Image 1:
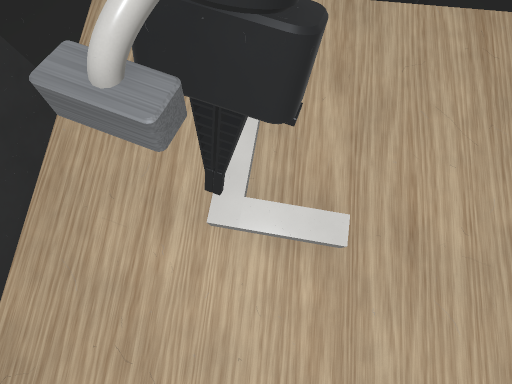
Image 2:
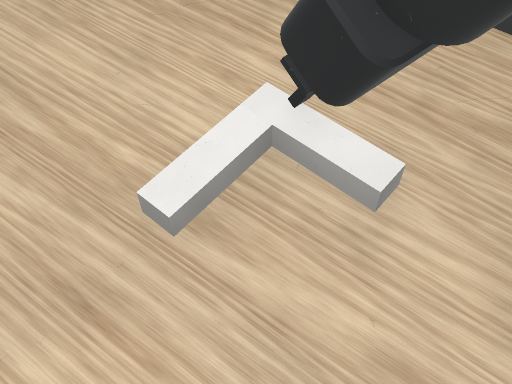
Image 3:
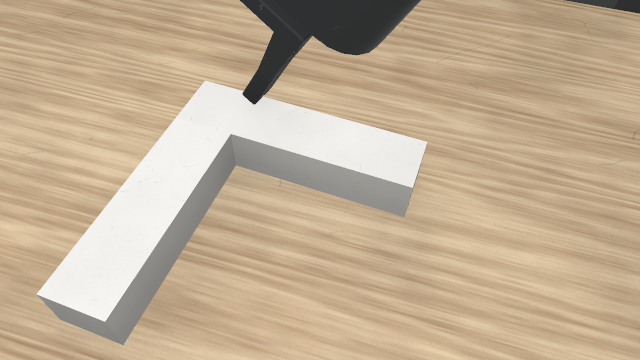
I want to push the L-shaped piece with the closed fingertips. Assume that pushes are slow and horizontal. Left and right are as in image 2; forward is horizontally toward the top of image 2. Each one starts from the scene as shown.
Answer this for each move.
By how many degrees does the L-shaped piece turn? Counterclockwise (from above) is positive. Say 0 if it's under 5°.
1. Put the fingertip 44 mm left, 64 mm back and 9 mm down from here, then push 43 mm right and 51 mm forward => 0
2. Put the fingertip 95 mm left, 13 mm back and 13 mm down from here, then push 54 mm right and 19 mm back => 0
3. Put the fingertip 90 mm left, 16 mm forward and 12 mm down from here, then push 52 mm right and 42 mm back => 0
